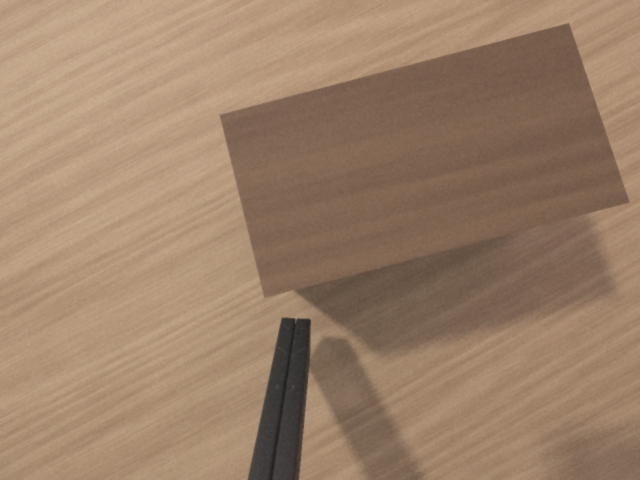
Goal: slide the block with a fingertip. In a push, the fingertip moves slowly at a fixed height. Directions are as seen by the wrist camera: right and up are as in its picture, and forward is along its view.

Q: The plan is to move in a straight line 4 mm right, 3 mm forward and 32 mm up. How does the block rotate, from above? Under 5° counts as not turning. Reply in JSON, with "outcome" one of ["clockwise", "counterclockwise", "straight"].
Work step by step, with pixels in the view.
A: The push goes from [296, 336] to [308, 240].
In the view, it goes mostly up.
The center of mass is at [398, 183]. Projected to the push's height, it's at [392, 191].
The push's line passes left of the center of mass.
Pushing up, left of the center of mass, turns it clockwise.
Answer: {"outcome": "clockwise"}
